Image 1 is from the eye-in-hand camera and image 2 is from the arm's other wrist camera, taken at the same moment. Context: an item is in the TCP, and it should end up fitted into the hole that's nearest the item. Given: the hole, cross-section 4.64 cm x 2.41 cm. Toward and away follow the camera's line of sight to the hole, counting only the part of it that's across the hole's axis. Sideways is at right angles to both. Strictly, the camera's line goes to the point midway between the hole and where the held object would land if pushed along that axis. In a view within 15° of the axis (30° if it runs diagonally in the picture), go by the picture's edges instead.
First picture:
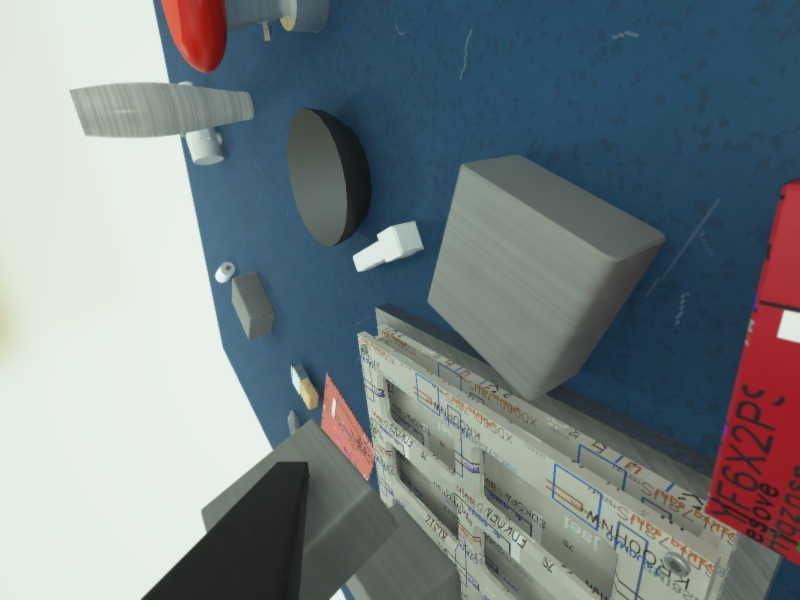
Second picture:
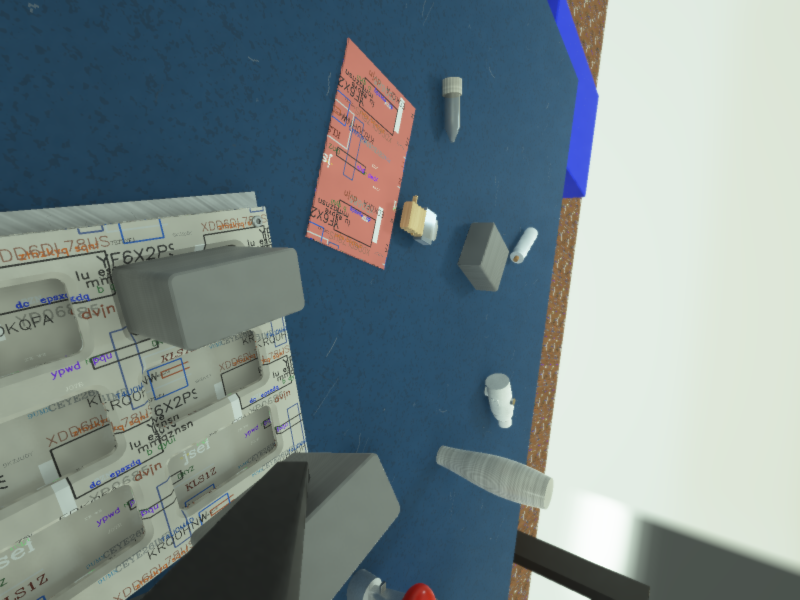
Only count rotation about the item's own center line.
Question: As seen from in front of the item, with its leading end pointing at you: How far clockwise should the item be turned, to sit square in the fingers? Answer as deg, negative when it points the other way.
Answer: -3
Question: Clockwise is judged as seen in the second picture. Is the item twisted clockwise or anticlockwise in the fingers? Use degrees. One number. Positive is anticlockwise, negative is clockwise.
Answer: +3
